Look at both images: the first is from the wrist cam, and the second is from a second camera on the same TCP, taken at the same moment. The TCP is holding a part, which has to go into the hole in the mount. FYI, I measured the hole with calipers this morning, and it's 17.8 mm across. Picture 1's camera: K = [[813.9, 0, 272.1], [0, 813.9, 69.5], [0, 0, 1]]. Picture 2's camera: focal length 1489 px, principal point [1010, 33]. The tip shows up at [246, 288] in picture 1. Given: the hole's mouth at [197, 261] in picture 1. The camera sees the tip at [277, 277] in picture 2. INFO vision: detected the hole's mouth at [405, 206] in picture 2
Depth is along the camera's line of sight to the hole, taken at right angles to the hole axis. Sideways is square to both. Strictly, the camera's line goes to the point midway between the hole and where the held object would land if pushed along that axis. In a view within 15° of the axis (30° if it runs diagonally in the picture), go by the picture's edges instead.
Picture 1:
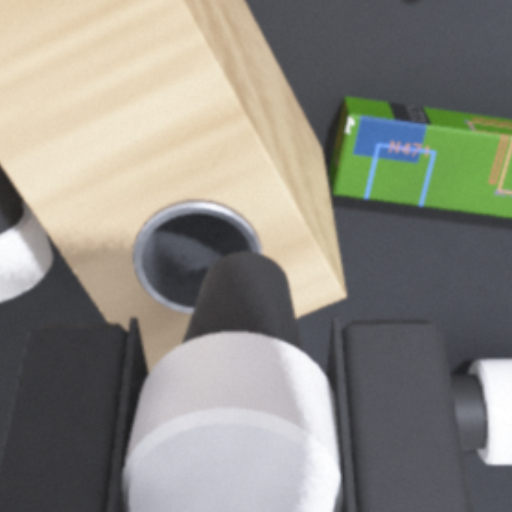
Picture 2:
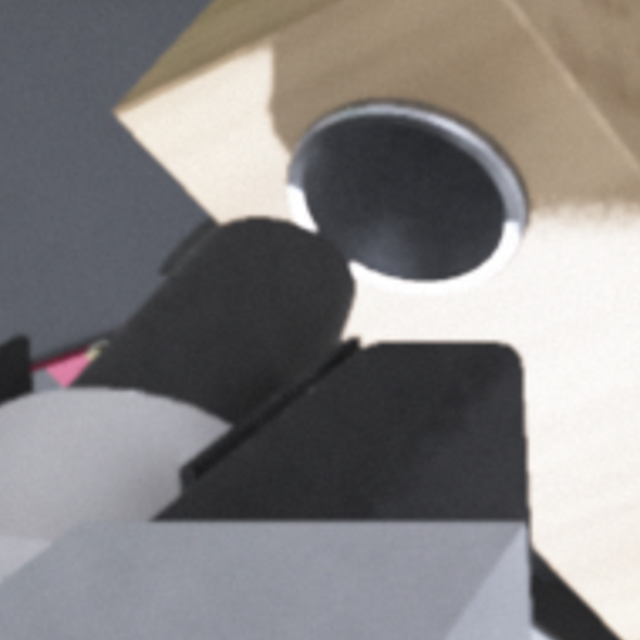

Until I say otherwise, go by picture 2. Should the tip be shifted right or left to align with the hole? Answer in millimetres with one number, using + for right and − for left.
6.0
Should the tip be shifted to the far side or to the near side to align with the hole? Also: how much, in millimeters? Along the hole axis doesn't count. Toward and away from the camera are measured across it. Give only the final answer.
Near side, 5.2 mm
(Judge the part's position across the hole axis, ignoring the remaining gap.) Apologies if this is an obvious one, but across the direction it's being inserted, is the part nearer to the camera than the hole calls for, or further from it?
further
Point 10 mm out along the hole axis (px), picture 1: [192, 300]
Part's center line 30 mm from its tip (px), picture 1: [235, 446]
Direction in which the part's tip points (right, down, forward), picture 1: [0.01, -0.35, 0.94]
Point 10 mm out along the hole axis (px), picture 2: [362, 282]
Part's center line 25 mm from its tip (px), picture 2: [135, 515]
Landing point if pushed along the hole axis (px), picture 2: [317, 214]
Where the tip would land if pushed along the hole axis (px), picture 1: [247, 256]
